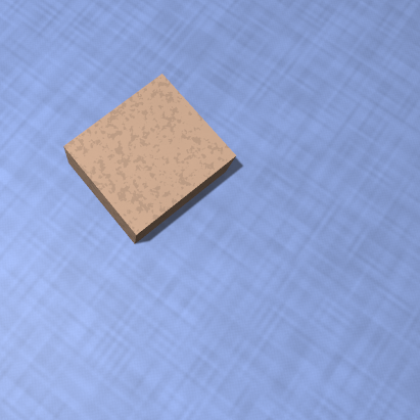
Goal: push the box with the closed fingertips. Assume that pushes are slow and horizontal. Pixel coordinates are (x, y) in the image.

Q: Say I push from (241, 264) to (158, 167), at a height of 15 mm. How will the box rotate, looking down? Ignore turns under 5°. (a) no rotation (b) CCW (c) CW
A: a
